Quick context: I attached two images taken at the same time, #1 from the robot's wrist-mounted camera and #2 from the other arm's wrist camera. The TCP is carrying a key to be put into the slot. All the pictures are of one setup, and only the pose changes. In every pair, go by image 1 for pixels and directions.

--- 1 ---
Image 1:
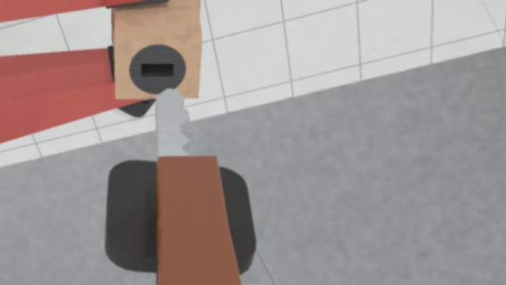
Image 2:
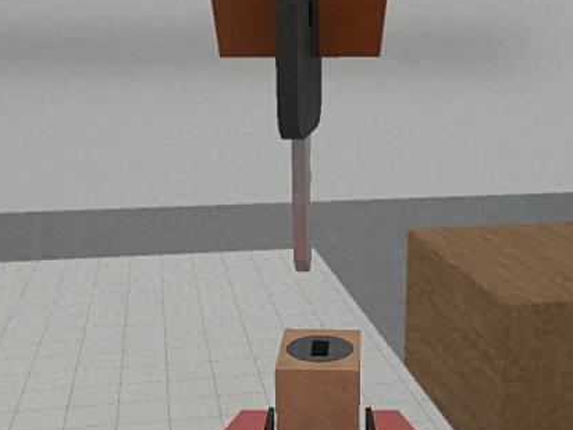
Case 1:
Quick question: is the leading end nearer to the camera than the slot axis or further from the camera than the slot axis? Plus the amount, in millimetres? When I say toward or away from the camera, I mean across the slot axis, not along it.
2.9 mm nearer

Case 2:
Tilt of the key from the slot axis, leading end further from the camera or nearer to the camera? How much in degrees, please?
0°

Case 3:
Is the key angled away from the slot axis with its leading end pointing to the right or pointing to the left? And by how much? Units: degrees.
0°

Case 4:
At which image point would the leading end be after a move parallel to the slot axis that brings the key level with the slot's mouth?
(169, 57)

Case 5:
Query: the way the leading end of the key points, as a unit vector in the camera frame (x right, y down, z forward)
[0.03, -0.70, 0.72]

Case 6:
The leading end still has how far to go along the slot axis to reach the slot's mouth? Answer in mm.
14.1 mm

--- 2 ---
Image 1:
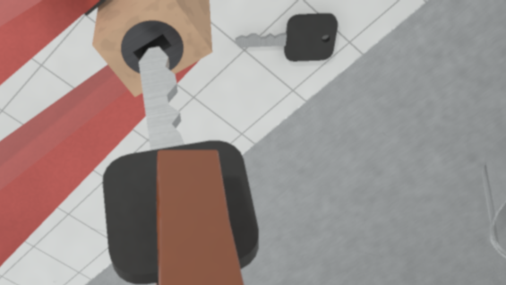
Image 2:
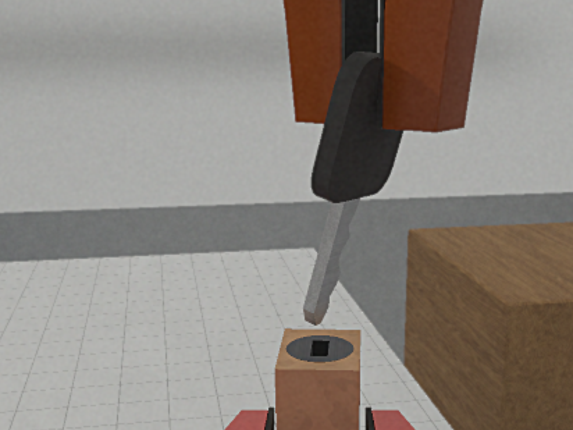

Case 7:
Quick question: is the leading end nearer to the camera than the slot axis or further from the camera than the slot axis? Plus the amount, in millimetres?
2.0 mm nearer

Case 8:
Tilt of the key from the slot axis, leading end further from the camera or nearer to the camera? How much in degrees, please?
13° nearer

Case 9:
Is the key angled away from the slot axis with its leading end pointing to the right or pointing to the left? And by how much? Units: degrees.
8° left

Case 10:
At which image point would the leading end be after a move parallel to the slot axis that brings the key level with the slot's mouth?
(155, 39)

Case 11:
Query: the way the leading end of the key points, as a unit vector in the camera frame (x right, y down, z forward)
[-0.07, -0.85, 0.53]

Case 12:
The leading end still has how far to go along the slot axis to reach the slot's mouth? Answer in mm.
4.5 mm
